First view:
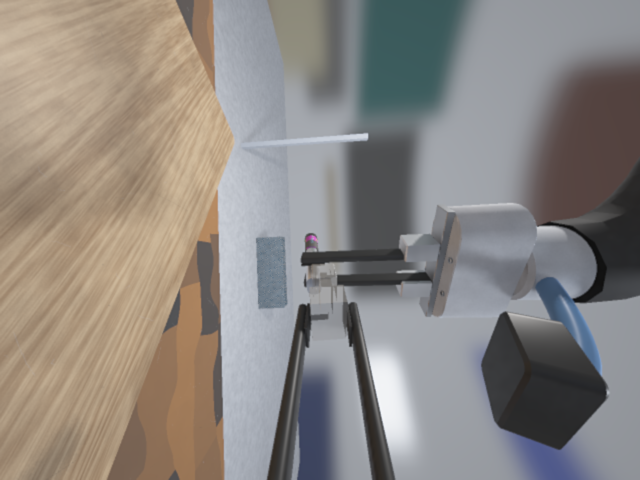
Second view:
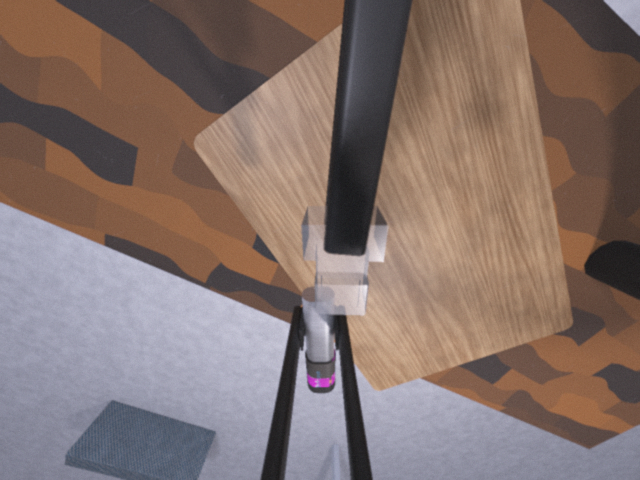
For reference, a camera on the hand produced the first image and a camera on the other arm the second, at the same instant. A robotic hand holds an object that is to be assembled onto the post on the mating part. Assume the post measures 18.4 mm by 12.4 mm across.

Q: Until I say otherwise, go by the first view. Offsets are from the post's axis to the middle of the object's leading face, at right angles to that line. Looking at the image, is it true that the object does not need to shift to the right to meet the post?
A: Yes

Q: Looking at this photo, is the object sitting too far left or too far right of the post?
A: It's sitting too far right.

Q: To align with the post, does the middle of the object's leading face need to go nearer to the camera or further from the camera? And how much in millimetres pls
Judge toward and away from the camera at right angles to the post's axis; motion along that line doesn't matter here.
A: 11 mm further

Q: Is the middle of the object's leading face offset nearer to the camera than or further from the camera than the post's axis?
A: nearer

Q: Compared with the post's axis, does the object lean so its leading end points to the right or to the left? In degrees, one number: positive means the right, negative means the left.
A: 0

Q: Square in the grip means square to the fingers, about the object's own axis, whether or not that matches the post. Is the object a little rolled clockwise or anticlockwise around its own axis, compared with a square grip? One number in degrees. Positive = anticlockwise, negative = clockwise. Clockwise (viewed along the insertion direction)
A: -2
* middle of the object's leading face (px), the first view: (323, 276)
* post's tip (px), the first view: (313, 286)
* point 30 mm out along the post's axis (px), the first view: (315, 313)
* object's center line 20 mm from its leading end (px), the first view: (325, 292)
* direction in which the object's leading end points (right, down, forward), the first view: [-0.06, -0.44, 0.89]
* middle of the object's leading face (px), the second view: (340, 301)
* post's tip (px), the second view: (318, 293)
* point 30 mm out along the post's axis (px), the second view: (316, 246)
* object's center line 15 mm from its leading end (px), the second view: (340, 277)
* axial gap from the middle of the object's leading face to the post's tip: 2 mm
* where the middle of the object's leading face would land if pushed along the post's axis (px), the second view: (339, 304)
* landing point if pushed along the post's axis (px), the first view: (322, 274)
